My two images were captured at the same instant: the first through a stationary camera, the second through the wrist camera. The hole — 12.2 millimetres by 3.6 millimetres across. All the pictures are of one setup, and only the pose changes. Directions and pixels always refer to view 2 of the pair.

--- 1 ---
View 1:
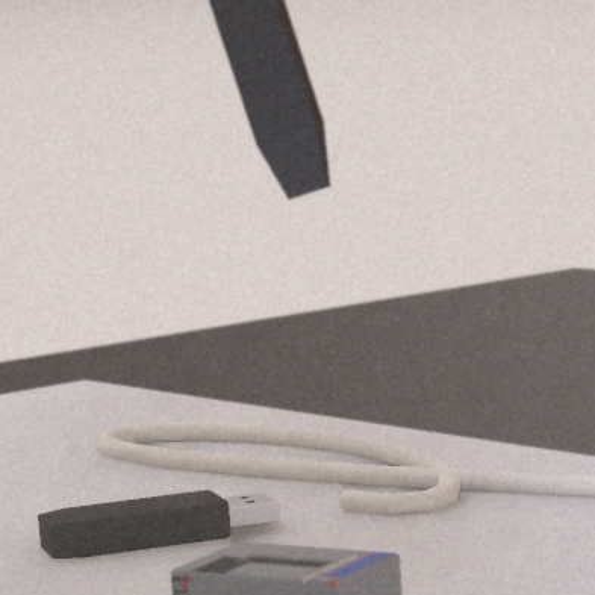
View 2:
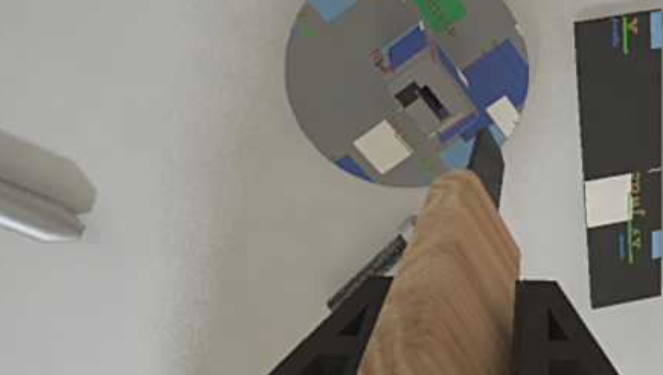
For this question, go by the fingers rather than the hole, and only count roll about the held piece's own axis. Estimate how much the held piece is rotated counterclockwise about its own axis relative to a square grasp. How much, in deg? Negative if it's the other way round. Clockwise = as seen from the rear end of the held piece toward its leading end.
29
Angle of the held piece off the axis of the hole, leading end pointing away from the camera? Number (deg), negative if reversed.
12
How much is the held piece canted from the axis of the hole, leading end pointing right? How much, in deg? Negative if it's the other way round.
9
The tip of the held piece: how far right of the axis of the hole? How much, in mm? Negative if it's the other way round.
12

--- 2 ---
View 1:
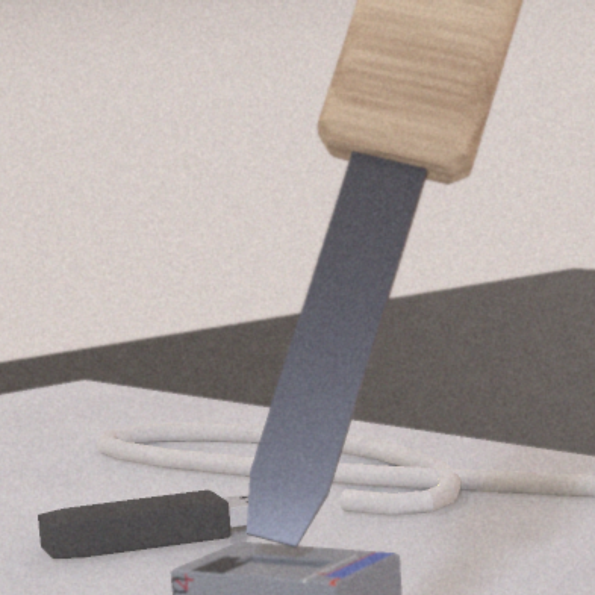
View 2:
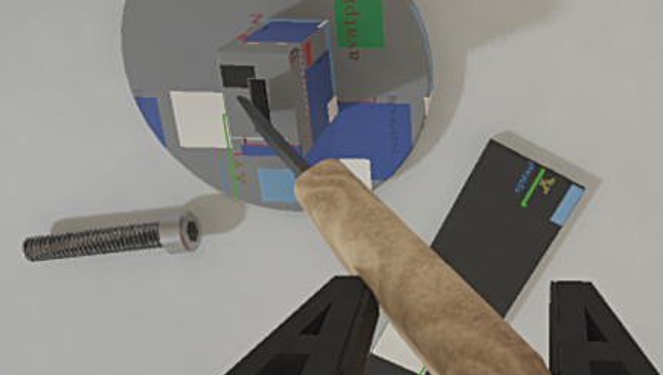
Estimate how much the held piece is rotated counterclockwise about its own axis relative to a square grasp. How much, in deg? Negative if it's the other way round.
22
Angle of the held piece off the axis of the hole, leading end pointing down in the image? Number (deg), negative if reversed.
-4
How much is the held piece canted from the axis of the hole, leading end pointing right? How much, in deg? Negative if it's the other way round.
-34
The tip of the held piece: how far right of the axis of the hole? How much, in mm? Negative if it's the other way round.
-2

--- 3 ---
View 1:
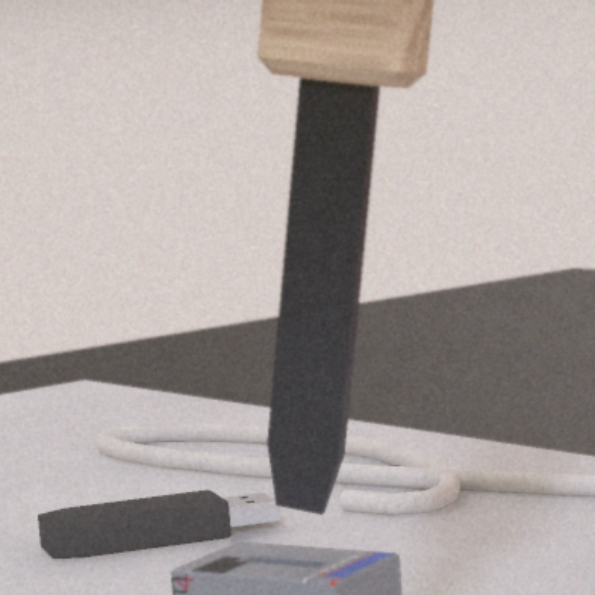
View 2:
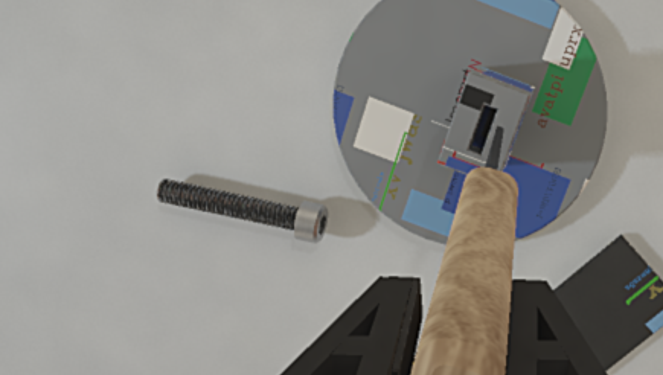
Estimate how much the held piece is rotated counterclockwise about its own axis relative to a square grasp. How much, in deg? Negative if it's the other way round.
-16
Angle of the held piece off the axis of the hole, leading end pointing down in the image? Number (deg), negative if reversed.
-9
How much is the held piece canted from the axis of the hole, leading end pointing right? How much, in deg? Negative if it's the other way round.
-2
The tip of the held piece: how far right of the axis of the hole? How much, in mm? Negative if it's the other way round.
4

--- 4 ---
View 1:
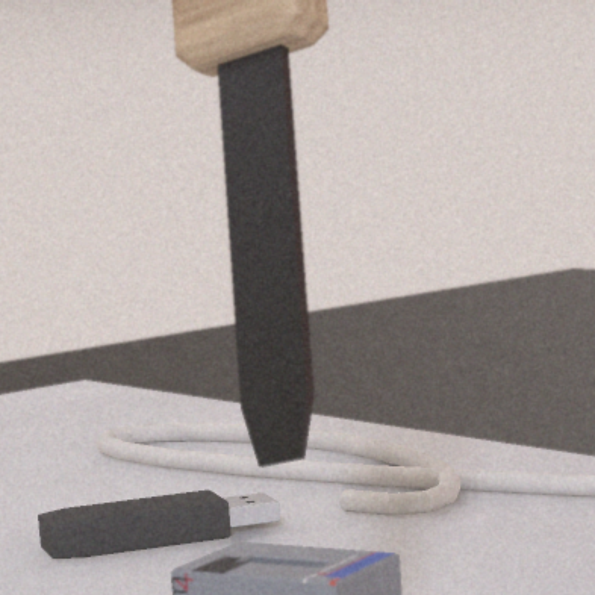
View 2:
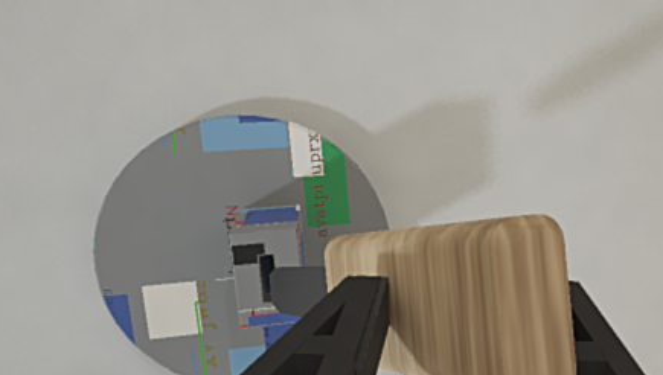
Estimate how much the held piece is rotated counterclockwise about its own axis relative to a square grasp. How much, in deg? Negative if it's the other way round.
8
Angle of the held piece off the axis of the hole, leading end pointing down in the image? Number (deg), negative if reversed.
12
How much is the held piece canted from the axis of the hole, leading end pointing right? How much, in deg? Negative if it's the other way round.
-18
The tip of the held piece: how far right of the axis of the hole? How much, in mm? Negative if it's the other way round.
2

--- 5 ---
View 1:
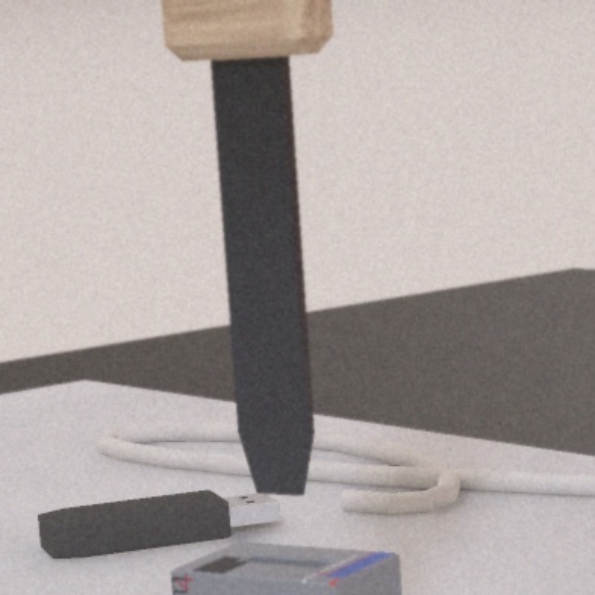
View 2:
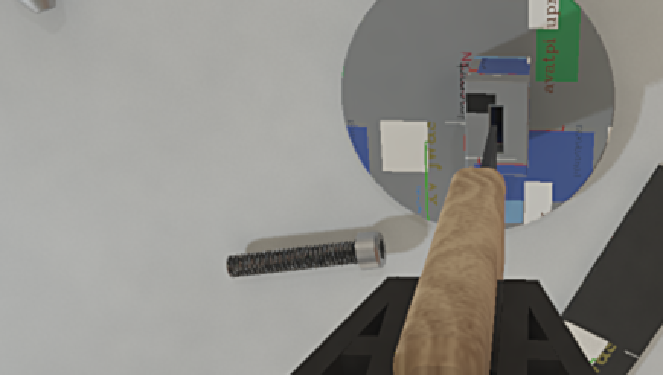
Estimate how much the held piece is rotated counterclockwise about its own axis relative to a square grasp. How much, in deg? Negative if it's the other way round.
0
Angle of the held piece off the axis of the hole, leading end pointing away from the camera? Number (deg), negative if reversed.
0
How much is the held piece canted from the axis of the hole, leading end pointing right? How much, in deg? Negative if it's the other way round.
0
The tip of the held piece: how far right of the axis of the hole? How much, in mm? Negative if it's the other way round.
0
